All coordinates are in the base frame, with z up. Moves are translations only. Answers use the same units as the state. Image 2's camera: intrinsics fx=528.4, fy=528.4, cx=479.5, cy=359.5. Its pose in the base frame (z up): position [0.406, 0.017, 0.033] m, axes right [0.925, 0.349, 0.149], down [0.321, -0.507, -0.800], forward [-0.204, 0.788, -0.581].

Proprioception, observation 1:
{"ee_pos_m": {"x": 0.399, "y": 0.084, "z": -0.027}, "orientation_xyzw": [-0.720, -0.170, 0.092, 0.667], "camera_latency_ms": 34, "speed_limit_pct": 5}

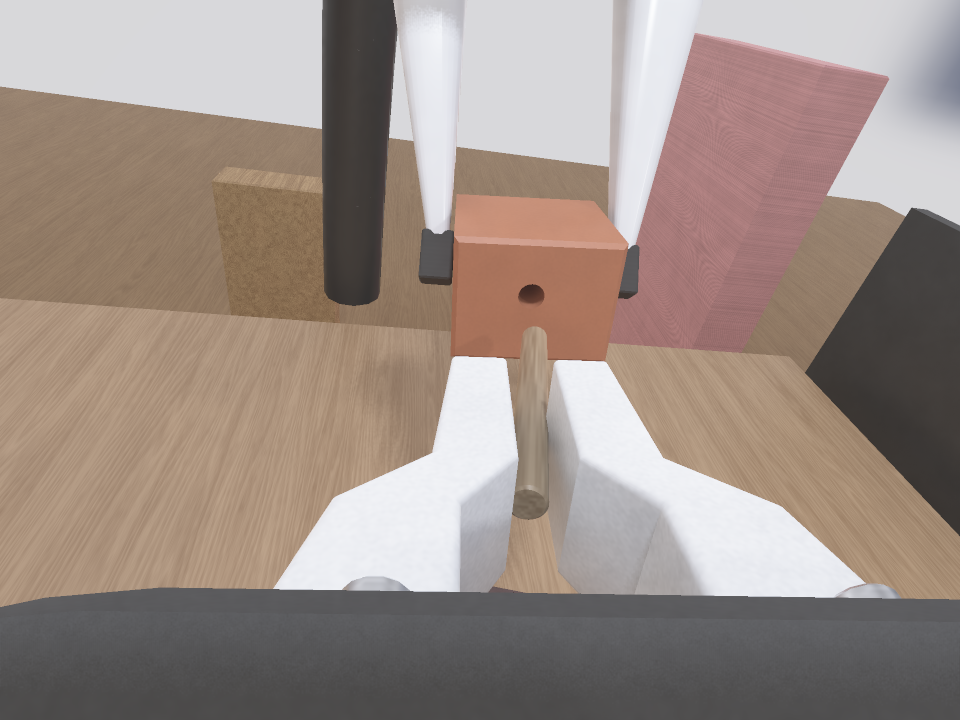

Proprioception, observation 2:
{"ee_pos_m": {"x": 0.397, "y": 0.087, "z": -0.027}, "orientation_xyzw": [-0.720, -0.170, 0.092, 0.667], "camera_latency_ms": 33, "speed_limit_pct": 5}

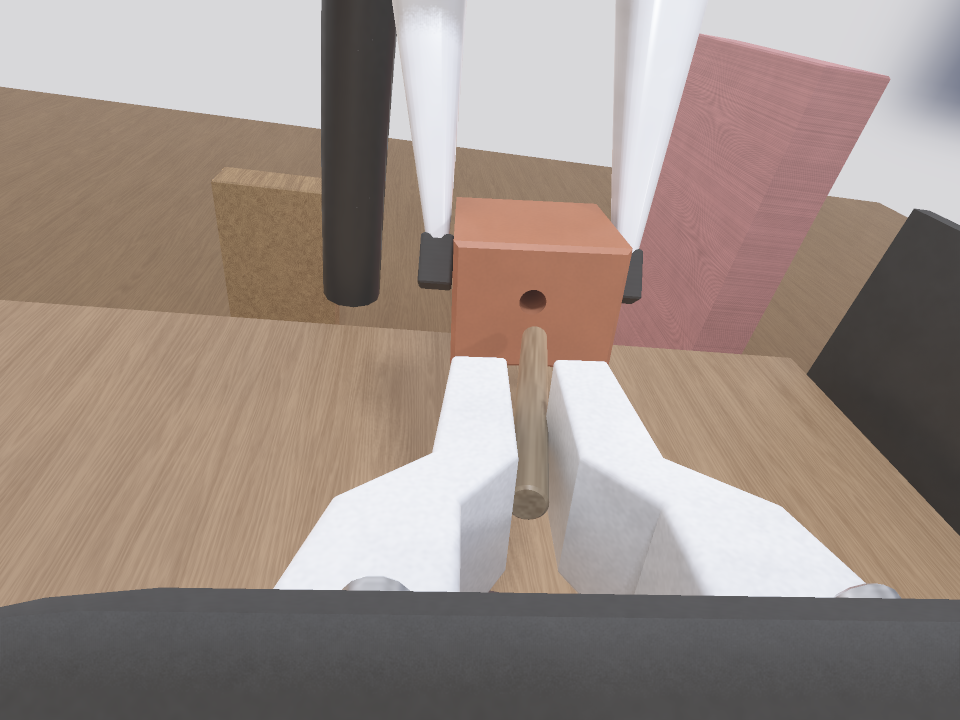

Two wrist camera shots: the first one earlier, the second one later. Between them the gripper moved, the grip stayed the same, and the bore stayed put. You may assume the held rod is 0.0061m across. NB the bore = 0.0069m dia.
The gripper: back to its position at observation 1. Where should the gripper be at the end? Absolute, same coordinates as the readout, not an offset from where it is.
{"x": 0.399, "y": 0.084, "z": -0.027}
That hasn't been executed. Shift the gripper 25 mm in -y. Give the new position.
{"x": 0.397, "y": 0.062, "z": -0.027}
